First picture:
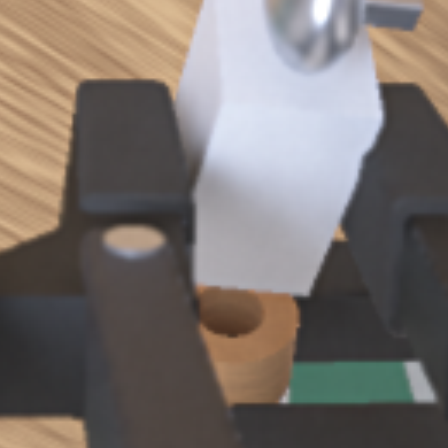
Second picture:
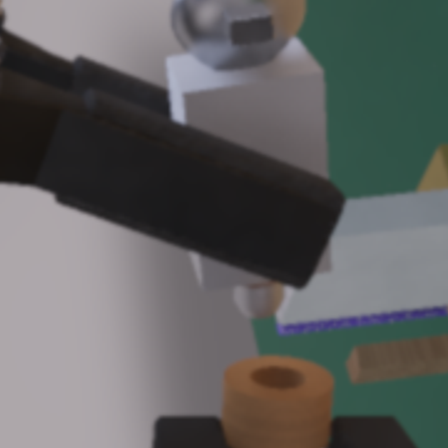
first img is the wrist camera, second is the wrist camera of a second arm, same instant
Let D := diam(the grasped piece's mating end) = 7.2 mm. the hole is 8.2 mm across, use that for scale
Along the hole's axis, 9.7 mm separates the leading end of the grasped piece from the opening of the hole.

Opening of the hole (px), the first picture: [229, 310]
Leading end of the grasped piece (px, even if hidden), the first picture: [215, 266]
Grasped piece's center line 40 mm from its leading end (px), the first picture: [304, 13]
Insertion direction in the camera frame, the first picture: [0.00, 0.82, 0.57]
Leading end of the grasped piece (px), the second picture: [260, 309]
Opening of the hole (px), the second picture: [278, 377]
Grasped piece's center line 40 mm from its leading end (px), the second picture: [239, 34]
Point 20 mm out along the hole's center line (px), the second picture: [286, 245]
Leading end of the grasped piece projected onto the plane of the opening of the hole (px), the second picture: [257, 371]
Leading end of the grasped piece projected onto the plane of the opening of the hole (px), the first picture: [210, 327]
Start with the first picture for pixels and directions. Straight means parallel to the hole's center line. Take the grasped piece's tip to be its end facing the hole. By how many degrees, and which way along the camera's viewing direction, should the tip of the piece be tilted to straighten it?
7° toward the camera
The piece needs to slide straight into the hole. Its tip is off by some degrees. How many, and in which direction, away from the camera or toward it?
7 degrees, away from the camera.
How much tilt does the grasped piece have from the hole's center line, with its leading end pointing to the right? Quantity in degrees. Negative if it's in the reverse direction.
-9
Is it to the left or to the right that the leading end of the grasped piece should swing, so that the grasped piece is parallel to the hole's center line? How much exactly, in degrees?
Right, 9 degrees
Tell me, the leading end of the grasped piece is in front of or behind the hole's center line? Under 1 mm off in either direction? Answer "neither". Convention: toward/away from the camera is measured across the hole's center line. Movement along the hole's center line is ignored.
In front
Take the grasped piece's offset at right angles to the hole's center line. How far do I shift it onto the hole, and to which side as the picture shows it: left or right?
2.0 mm to the right
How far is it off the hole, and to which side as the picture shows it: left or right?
2.0 mm to the left
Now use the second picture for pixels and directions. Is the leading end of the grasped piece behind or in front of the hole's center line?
Behind
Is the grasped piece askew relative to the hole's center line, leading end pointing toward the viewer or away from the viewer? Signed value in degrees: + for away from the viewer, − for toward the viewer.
10
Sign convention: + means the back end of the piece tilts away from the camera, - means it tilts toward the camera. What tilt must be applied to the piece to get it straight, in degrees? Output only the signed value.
+10
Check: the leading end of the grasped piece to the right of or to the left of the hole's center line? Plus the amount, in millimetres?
Left, 3.1 mm
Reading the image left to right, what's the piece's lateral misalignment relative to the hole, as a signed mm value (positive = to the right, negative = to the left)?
-3.1 mm
